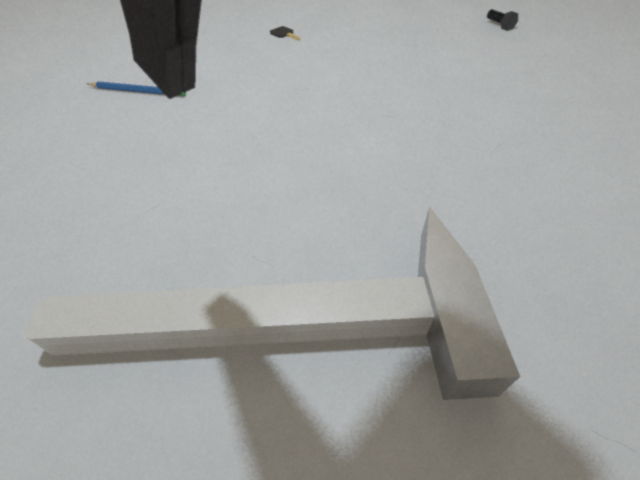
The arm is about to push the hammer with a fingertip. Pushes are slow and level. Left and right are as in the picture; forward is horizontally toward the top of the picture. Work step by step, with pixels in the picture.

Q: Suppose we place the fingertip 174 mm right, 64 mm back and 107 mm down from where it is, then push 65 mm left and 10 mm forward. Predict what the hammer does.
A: Center of mass: [427, 308]
Path: [584, 360] to [436, 341]
Looking along the push, its line passes 23 mm left of the center of mass.
Pushing on the left turns it clockwise.
Answer: It slides, and turns clockwise by about 35° (seen from above).
